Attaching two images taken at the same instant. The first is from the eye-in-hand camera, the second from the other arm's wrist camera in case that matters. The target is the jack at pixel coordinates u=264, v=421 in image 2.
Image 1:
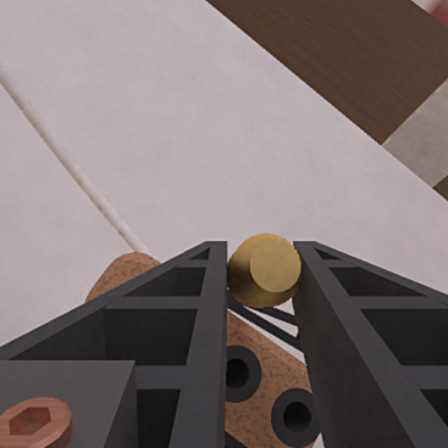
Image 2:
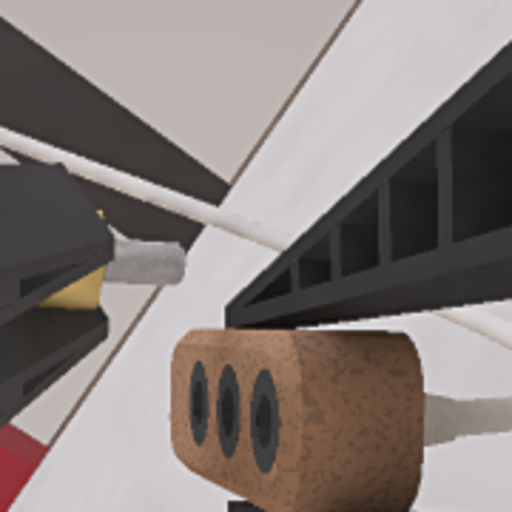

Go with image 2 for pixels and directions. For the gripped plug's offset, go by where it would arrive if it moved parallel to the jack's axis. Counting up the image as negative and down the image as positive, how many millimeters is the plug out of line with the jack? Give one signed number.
-18.4 mm
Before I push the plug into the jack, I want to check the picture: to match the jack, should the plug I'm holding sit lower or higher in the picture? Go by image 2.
lower
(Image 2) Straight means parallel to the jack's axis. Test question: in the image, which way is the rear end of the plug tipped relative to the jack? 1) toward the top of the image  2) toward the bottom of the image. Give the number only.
1
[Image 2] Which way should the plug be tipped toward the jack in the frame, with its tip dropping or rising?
rising
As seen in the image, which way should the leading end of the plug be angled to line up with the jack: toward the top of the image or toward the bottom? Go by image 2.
top
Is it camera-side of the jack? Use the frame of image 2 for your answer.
No.
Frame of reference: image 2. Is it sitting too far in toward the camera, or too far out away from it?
Too far out away from it
